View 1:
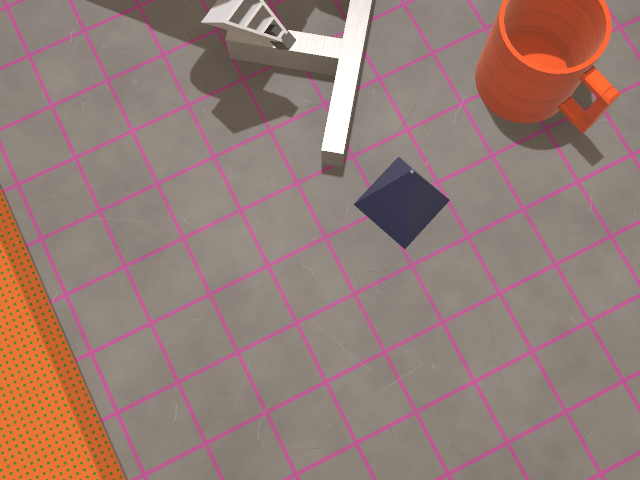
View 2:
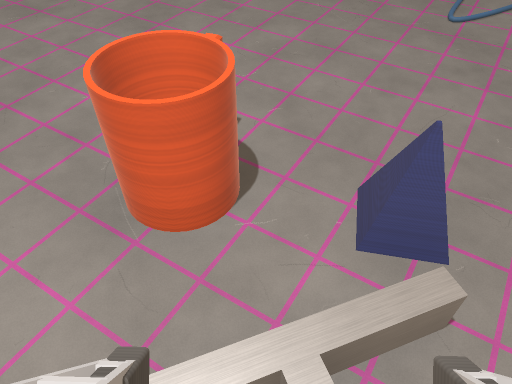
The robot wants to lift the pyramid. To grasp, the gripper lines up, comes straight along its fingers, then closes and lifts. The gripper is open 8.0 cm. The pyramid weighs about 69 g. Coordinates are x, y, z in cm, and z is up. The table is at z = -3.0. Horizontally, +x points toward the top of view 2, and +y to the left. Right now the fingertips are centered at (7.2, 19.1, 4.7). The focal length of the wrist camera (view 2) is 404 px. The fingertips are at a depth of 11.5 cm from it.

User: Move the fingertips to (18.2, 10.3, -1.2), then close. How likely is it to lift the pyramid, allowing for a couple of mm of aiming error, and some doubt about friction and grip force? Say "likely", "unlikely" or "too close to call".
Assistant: too close to call

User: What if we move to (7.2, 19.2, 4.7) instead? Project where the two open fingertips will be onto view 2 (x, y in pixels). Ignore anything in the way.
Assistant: (145, 374) and (428, 383)

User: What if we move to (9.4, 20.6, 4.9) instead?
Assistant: (112, 300) and (364, 307)
